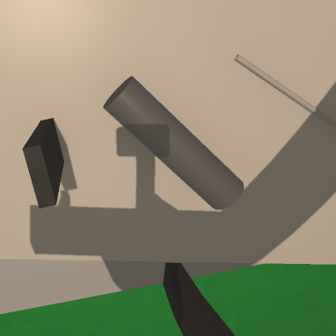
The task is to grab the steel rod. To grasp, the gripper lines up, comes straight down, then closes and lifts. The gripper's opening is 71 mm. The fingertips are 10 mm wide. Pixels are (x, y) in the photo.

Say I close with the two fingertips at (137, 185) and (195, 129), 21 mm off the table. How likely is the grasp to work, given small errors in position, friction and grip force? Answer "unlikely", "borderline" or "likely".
borderline
